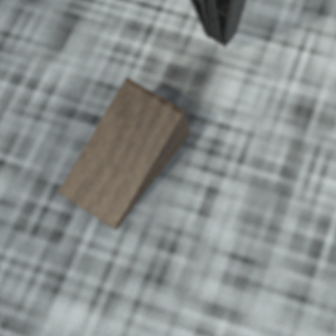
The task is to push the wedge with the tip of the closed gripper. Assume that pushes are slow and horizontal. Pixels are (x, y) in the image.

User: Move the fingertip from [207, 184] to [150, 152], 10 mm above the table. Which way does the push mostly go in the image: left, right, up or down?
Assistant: left

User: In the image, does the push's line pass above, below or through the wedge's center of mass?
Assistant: Through it

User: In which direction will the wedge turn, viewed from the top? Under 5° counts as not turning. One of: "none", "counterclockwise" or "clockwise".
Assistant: none
